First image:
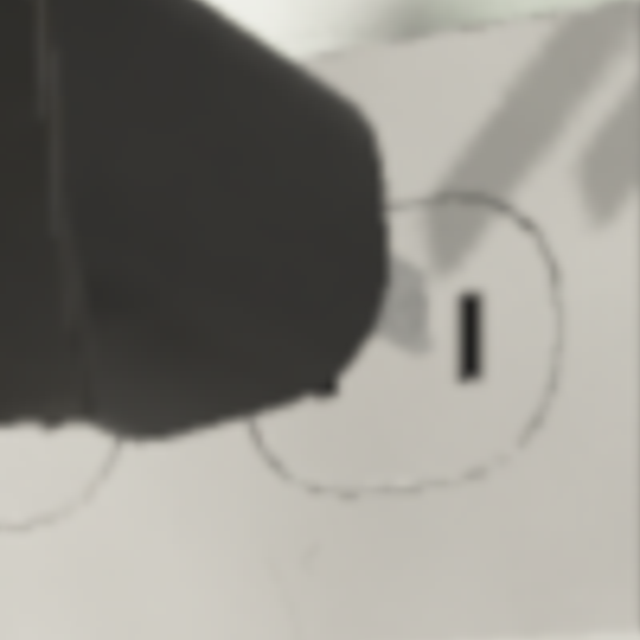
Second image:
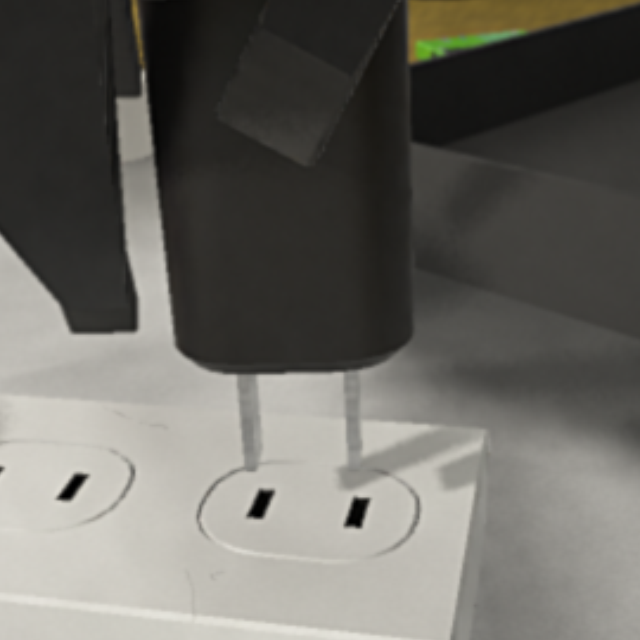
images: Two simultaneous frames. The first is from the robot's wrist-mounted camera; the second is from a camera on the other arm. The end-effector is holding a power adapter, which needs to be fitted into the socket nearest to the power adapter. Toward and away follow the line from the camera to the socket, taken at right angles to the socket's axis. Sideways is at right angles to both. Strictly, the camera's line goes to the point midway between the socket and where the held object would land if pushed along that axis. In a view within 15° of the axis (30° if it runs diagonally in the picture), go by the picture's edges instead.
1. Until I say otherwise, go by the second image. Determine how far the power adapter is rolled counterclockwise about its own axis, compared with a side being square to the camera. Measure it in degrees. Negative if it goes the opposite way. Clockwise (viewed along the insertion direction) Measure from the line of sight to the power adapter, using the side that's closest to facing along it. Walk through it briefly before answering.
Across its tip, its midline runs from (248,462) to (361,460)
Square to the camera, that would run from (248,465) to (361,457)
So it's rolled about 7° clockwise
=> -7

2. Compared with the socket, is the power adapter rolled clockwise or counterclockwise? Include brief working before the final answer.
Across its tip, its midline runs from (248,462) to (361,460)
Matched to the socket, that would run from (249,459) to (360,464)
So it's rolled about 7° counterclockwise
=> Counterclockwise

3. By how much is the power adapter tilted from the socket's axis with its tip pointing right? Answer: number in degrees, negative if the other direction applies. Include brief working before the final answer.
Tip at (304,461)
30 mm back along its center line: (289,225)
If it were straight, that would be at (295,231)
The difference has a component of 5.8 px left
At about 8.84 px/mm, that's 5.8 / 8.84 = 0.7 mm
Its tail end leans asin(0.7 / 30) = 1° that way, so its tip points right
=> 1

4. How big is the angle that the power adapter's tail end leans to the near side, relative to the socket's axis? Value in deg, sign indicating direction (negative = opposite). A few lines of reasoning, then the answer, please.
If it were straight, the power adapter would be seen about 59° from end-on
It's seen about 64° from end-on
Its tail end leans 64 - 59 = 5° to the far side, so its tip points to the near side
=> -5

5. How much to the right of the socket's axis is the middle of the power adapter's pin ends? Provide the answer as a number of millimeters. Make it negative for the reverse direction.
-0.3
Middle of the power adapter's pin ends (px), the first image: (350,336)
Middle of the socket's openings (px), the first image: (398,345)
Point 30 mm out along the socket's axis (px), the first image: (192,250)
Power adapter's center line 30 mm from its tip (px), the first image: (116,206)
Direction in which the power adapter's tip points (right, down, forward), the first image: [0.50, 0.16, 0.85]
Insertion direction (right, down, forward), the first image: [0.47, 0.08, 0.88]
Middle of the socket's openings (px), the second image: (308,507)
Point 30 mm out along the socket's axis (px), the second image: (300,291)
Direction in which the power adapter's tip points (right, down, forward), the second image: [0.07, 0.90, 0.42]
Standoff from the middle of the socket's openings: 7.5 mm
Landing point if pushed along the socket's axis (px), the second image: (306,512)
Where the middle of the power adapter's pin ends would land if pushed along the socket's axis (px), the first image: (397,358)

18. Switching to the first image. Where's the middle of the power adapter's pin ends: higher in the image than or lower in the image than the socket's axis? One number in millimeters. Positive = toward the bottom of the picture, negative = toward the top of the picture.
0.9

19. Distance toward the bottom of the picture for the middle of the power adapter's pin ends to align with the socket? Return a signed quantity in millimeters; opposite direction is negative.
-0.9
